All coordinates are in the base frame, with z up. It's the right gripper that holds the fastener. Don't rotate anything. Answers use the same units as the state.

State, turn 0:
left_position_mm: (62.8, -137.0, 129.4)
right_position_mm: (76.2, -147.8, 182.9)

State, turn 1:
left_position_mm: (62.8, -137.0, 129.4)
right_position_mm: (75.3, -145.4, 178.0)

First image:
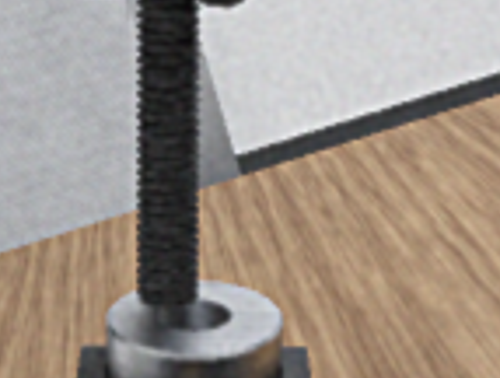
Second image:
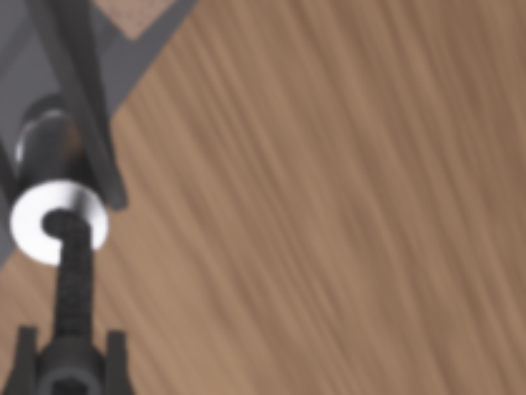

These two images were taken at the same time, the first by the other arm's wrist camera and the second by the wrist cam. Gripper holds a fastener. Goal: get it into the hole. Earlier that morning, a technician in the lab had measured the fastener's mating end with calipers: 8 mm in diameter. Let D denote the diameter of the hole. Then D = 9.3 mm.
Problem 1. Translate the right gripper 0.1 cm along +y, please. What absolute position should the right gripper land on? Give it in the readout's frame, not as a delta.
(75.3, -144.4, 178.0)
